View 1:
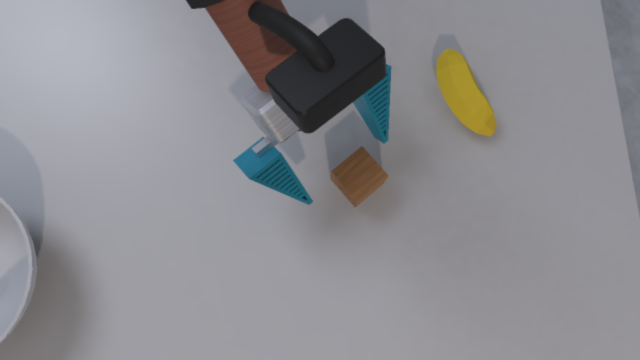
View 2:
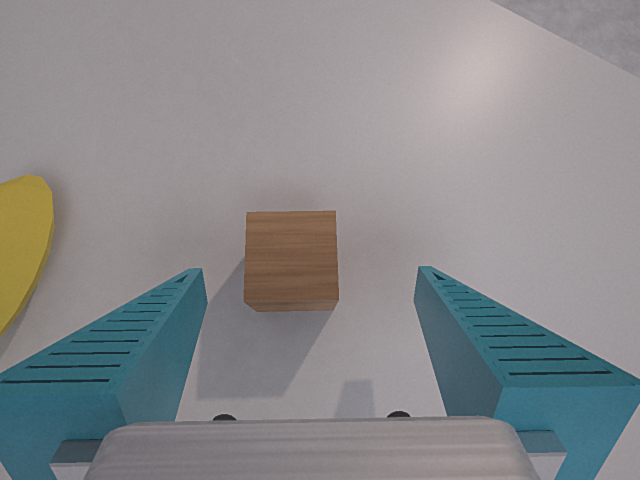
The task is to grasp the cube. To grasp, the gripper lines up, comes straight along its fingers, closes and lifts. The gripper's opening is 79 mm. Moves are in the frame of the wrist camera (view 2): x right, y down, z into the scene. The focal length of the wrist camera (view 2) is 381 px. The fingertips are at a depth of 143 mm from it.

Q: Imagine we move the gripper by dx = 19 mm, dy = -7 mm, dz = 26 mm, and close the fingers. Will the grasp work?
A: No

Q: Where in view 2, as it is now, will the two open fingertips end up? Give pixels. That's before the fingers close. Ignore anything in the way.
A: (265, 263) and (443, 262)

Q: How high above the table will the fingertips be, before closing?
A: 13 mm

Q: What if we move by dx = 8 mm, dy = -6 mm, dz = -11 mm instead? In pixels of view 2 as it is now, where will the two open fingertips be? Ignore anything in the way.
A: (218, 271) and (446, 269)

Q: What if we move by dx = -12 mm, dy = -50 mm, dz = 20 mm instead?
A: (190, 163) and (375, 162)

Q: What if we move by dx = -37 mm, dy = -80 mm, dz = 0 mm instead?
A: (104, 71) and (316, 71)
